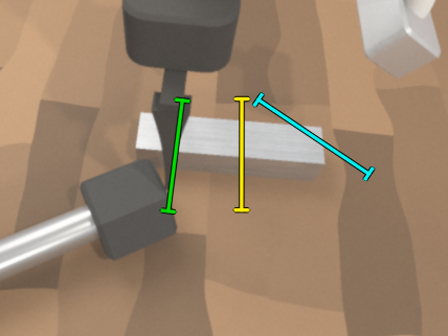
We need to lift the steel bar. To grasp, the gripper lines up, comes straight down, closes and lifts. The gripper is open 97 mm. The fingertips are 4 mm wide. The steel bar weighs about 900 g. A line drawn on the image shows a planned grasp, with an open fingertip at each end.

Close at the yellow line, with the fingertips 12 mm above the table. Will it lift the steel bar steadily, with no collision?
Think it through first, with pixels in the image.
Open fingertips: [241, 210] and [241, 98]
Way in: clear.
The fingers overlap it by 16 mm from their tips.
Width at the pads: 30 mm
Once gripped, the pads press on it head-on.
Weight: about 900 g
Center of mass: [227, 147], 11 mm horizontally from the middle of where it's gripped
The pads can hold that.
Answer: Yes.
